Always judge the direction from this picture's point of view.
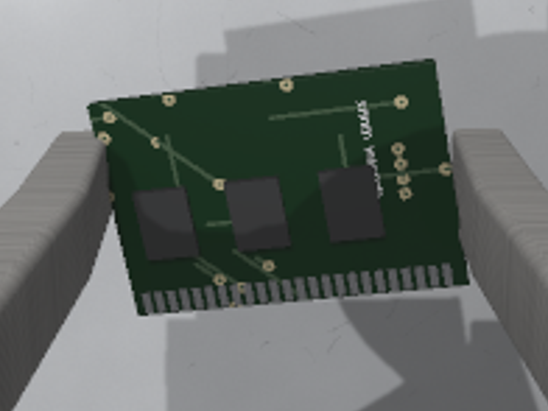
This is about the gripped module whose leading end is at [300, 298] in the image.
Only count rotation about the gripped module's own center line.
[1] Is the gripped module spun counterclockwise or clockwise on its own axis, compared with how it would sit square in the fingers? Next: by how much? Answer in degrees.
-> clockwise, 7 degrees
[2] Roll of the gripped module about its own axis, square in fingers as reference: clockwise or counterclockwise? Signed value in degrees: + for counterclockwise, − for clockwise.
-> -7
